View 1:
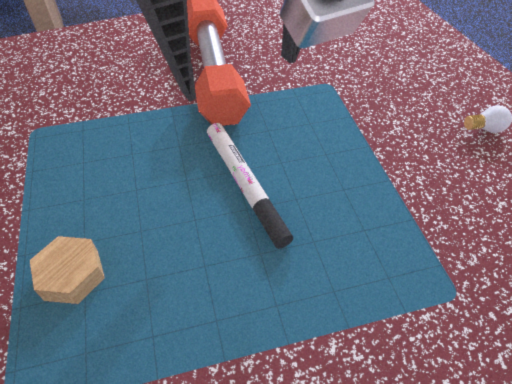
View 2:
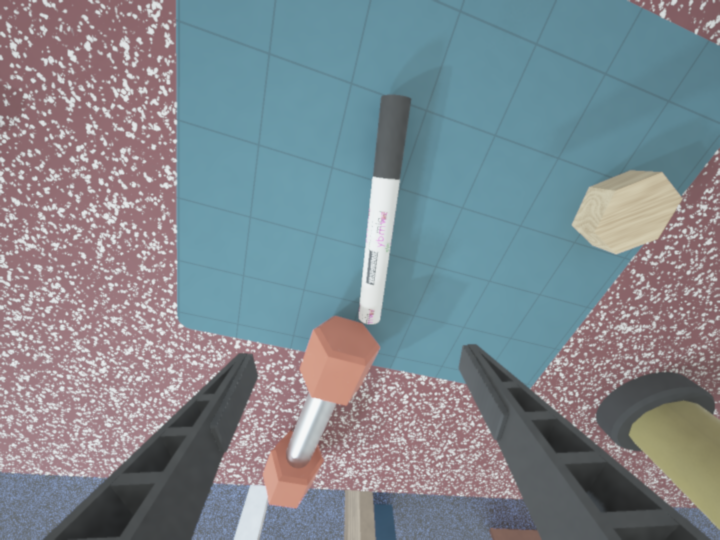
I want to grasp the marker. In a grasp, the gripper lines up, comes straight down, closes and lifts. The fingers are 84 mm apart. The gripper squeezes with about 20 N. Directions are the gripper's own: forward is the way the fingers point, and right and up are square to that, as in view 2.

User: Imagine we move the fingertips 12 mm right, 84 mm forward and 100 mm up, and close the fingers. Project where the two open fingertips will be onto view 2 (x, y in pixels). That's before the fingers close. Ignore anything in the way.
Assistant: [295, 109] and [448, 106]

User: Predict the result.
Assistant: It's held firmly, and lifts cleanly.
